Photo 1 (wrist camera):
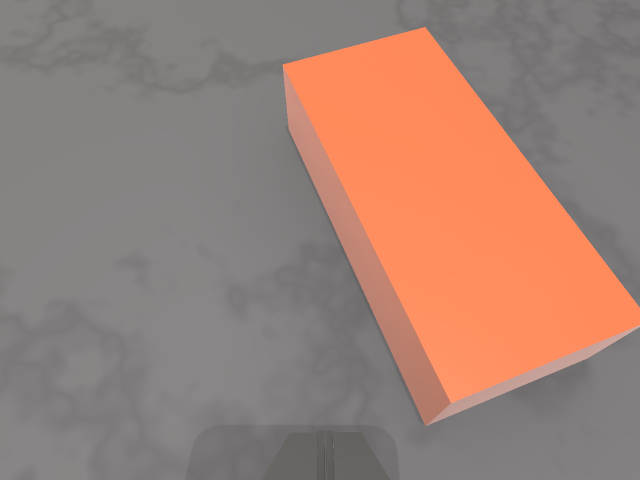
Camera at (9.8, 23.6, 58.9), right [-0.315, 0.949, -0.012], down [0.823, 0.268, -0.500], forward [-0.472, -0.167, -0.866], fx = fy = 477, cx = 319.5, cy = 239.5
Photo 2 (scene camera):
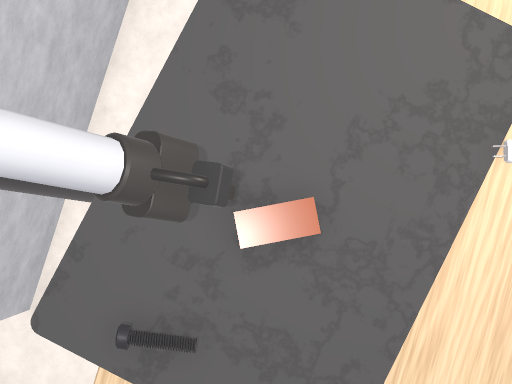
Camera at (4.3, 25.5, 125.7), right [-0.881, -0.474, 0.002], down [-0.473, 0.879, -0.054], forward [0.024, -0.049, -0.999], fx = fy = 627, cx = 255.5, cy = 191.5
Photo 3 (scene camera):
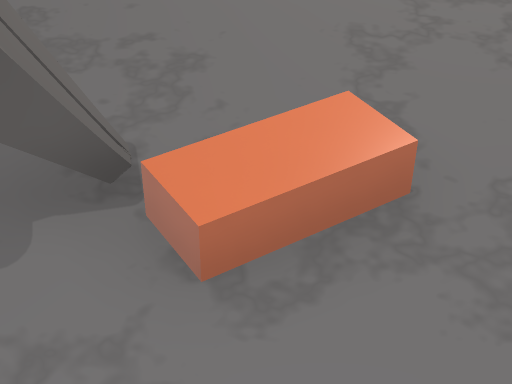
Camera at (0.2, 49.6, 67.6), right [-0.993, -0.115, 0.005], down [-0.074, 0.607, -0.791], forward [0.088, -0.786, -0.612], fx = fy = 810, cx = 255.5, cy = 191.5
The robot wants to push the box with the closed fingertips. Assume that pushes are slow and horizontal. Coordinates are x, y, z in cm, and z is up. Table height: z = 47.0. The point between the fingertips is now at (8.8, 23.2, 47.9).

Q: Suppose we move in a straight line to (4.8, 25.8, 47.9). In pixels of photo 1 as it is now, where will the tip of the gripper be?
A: (477, 321)

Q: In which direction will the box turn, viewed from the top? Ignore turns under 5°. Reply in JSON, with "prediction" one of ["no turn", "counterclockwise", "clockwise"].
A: {"prediction": "counterclockwise"}
